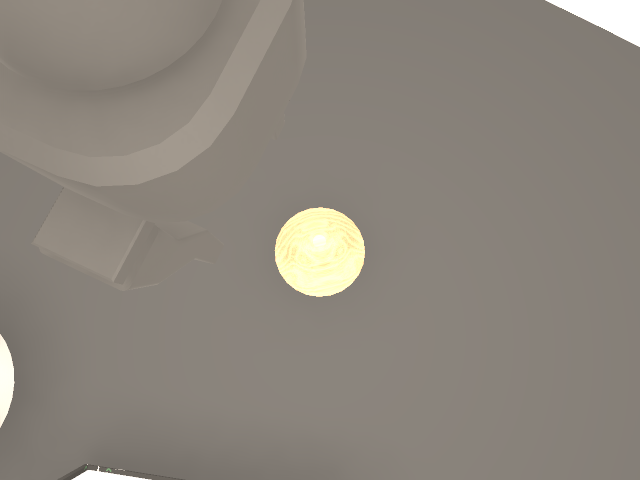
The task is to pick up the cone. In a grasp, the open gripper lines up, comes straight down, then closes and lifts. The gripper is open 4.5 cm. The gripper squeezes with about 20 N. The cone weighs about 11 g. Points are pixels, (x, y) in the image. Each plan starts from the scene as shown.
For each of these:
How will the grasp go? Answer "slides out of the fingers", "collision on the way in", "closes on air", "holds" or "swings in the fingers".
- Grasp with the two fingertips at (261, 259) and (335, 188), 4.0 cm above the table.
closes on air
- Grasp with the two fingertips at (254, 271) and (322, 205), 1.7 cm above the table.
slides out of the fingers
